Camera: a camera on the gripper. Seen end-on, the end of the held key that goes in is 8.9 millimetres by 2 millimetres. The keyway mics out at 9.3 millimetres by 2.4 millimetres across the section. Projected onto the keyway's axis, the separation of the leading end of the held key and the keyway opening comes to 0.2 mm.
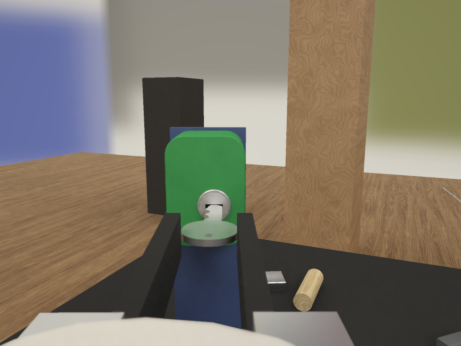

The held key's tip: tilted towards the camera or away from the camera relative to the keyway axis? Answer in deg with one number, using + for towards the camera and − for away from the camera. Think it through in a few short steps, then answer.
If it were straight, the held key would be seen about 16° from end-on
It's seen about 17° from end-on
Its rear end leans 17 - 16 = 1° away from the camera, so its tip points towards the camera
Answer: 1

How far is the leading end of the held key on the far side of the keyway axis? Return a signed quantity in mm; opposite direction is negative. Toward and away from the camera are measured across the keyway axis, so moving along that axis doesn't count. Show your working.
Tip at (214, 206), keyway at (214, 206)
Gap along the axis ≈ 0.2 mm
Pushed straight in, it lands at (214, 206)
Its miss has a component of 0.2 px away from the camera
Scale that way ≈ 1.84 px/mm
Offset = 0.2 / 1.84 = 0.1 mm
Answer: 0.1

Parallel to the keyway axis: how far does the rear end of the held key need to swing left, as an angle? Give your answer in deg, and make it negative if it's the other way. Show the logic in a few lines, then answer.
Tip at (214, 206)
50 mm back along its center line: (208, 242)
If it were straight, that would be at (209, 241)
The difference has a component of 1.1 px left
At about 2.52 px/mm, that's 1.1 / 2.52 = 0.4 mm
Its rear end leans asin(0.4 / 50) = 0° that way
Answer: 0

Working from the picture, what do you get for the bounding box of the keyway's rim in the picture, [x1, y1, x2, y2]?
[205, 204, 222, 208]

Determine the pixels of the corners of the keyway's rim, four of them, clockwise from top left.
(205, 204), (222, 204), (222, 208), (205, 208)

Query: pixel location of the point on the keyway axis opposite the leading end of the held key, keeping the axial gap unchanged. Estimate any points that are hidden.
(214, 206)

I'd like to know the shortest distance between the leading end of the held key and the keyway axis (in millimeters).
0.1 mm
